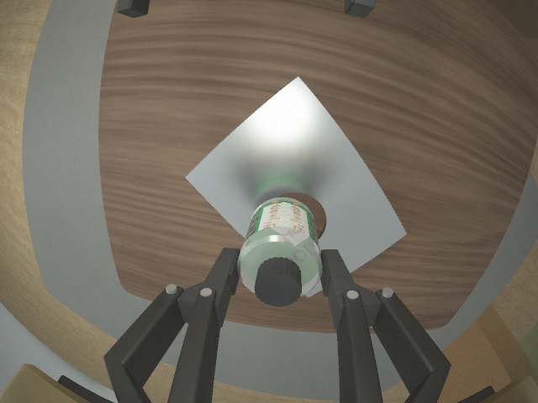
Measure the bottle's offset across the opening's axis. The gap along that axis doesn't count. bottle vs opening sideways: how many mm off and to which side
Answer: 8.0 mm, left

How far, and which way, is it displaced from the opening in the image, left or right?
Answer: 8.0 mm left

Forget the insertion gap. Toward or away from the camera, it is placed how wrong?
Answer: Too much toward the camera

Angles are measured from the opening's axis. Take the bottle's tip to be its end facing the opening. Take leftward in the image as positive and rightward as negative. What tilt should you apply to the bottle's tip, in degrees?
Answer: 2°

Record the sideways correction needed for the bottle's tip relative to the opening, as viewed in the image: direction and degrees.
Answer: Left, 2°

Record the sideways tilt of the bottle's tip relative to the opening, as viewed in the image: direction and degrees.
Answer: Right, 2°
